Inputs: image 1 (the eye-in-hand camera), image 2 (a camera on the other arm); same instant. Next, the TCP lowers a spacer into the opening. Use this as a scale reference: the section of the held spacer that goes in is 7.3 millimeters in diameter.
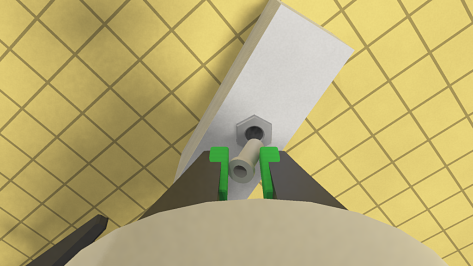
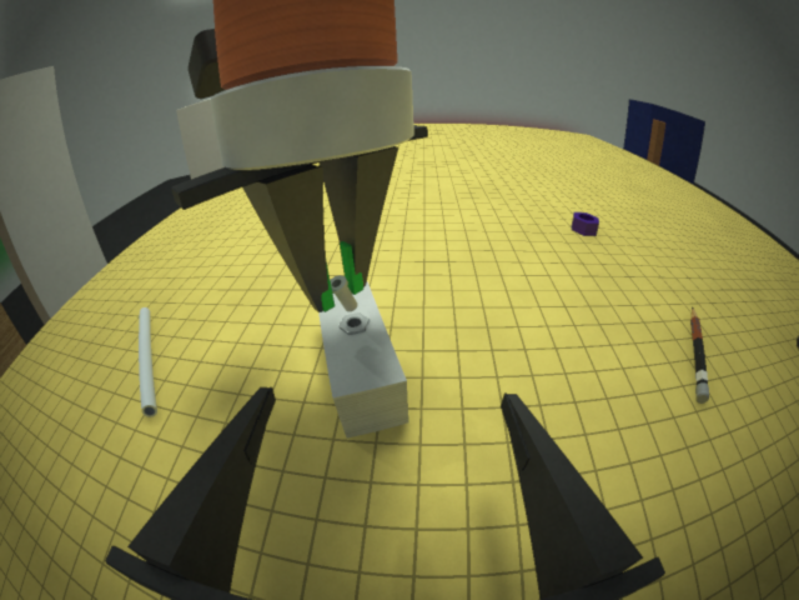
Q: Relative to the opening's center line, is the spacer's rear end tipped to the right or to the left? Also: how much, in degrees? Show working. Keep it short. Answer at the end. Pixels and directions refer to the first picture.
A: Tip at [255, 146]
10 mm back along its center line: [247, 159]
If it were straight, that would be at [256, 160]
The difference has a component of 9.0 px to the left
At about 2.7 px/mm, that's 9.0 / 2.7 = 3.3 mm
Its rear end leans asin(3.3 / 10) = 19° that way, so its tip points to the right
So: Left, 19 deg
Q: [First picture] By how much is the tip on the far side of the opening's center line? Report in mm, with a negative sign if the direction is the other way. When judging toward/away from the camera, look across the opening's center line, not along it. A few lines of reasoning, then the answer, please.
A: The first picture: tip at [255, 146], opening at [254, 135]
The second picture: tip at [351, 306], opening at [354, 321]
Let g be the gap along the axis, d the offset away from the first picture's camera, and s the offset to the right in the first picture
s ≈ 0.0 mm
In the first picture it looks 4.7 mm out along the axis: 0.46 g + 0.89 d = 4.7
In the second picture it looks 8.2 mm out along the axis: 0.77 g - 0.49 d + 0.41 s = 8.2
Solving: g = 10.5 mm, d = -0.2 mm
So: -0.2
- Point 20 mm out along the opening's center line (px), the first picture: [256, 159]
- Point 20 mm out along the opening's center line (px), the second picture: [348, 291]
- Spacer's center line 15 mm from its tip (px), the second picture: [339, 287]
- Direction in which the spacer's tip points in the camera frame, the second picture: [0.27, 0.62, 0.74]
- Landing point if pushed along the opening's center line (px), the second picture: [353, 321]
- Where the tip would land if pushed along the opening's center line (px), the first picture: [254, 134]
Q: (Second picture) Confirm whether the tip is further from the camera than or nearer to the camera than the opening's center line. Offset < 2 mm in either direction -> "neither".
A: neither
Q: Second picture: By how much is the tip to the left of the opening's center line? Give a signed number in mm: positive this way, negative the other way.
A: 0.1
